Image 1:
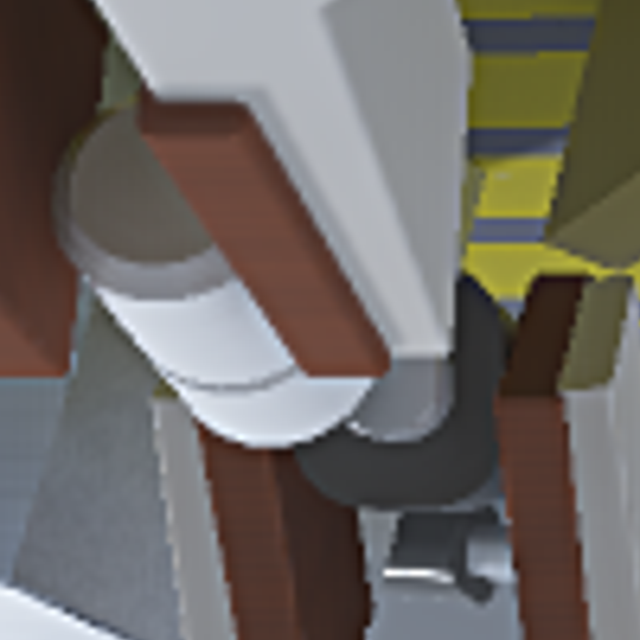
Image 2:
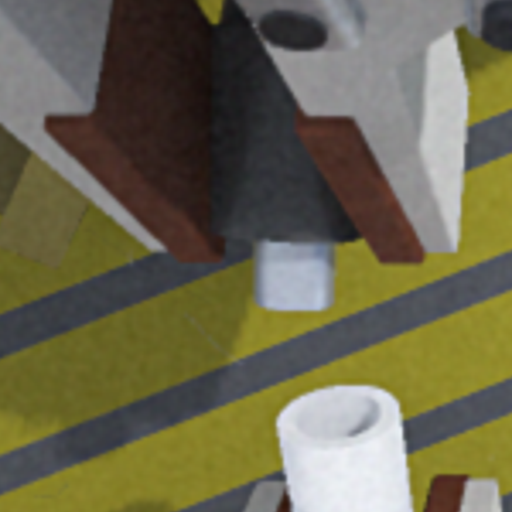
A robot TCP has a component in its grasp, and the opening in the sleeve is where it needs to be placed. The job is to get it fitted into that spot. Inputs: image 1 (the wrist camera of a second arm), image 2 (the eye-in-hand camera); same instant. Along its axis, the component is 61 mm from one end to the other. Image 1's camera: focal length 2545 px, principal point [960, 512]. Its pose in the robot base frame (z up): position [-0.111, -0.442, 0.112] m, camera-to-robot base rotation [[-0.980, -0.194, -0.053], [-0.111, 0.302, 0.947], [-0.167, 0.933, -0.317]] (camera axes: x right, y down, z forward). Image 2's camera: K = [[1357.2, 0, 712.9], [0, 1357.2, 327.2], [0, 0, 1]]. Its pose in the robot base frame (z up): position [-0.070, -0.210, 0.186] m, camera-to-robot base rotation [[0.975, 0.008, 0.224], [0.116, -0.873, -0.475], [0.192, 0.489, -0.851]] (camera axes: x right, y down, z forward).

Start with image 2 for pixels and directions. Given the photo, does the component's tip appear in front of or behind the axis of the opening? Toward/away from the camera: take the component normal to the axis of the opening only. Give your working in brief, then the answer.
Image 2: tip at [294, 303], opening at [338, 416]
Image 1: tip at [382, 377], opening at [277, 348]
Let g be the gap along the axis, d the offset away from image 2's camera, and s the offset to the right in image 2
s ≈ -2.6 mm
In image 2 it looks 12.3 mm out along the axis: 0.85 g + 0.52 d + 0.01 s = 12.3
In image 1 it looks 5.2 mm out along the axis: 0.44 g - 0.54 d - 0.72 s = 5.2
Solving: g = 12.2 mm, d = 3.8 mm
So: behind
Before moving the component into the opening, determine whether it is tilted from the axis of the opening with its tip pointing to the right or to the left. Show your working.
Tip at [294, 303]
10 mm back along its center line: [296, 208]
If it were straight, that would be at [280, 216]
The difference has a component of 17.3 px to the right
At about 10.26 px/mm, that's 17.3 / 10.26 = 1.7 mm
Its back end leans asin(1.7 / 10) = 10° that way, so its tip points to the left
So: left
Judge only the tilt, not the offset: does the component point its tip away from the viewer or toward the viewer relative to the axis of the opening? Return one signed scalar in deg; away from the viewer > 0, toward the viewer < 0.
-15
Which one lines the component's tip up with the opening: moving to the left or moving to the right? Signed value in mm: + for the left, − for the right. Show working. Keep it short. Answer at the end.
Tip at [294, 303], opening at [338, 416]
Gap along the axis ≈ 12.2 mm
Pushed straight in, it lands at [310, 402]
Its miss has a component of 25.6 px to the left
Scale that way ≈ 9.67 px/mm
Offset = 25.6 / 9.67 = 2.6 mm
So: -2.6
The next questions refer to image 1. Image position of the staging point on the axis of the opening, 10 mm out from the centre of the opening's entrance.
[316, 405]
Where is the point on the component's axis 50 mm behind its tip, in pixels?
[464, 414]
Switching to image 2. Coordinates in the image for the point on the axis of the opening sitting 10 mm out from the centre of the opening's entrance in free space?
[326, 334]
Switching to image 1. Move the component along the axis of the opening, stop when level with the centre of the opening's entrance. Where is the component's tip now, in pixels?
[339, 306]
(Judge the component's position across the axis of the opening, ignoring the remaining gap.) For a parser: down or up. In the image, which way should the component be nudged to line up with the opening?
down
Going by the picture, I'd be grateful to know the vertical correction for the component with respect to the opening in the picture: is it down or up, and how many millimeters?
Down, 2.8 mm
